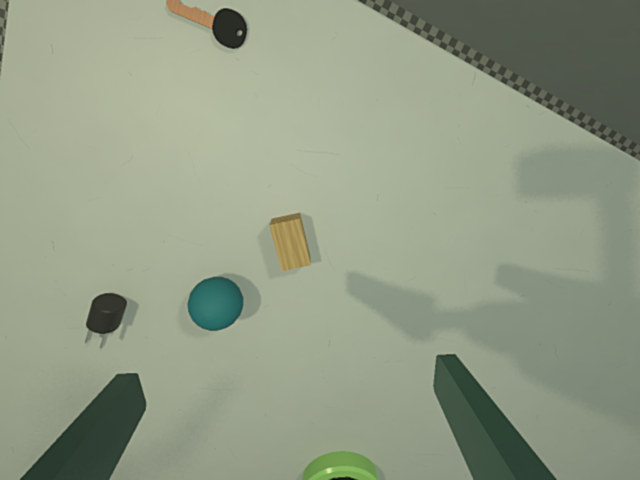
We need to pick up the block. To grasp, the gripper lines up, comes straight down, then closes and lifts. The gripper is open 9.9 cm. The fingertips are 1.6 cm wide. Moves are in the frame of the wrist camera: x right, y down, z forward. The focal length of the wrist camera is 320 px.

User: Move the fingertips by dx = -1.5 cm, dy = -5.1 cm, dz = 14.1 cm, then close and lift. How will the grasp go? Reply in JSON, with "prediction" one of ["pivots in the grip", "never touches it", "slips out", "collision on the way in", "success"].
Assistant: {"prediction": "never touches it"}
